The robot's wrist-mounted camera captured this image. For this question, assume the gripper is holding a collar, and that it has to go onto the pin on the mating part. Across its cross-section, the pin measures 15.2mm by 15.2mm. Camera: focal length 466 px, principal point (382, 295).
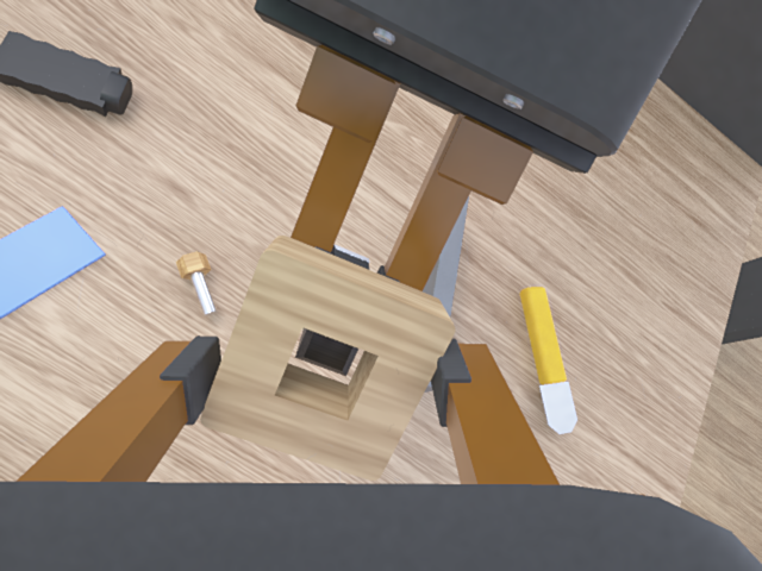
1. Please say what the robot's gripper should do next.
It's lined up and straight, so guide it straight on.
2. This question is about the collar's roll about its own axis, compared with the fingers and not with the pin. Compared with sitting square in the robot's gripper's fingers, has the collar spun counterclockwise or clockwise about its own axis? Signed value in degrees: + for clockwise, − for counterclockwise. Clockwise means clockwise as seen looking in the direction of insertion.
23
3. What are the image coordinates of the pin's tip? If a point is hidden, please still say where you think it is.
(330, 346)
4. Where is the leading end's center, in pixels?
(329, 344)
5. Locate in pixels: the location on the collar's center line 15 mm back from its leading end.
(326, 370)
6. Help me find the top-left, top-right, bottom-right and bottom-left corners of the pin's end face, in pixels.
(318, 321), (358, 336), (342, 371), (303, 357)
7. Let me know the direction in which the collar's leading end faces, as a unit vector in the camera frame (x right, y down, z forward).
[-0.06, -0.30, 0.95]
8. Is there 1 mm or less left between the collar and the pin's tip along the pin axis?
Yes
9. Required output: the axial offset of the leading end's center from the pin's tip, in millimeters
0.5 mm
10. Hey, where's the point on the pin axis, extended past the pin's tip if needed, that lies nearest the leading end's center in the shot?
(330, 347)
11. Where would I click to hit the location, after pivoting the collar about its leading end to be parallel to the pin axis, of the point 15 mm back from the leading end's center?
(326, 370)
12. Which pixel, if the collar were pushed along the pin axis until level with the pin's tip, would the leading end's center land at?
(329, 343)
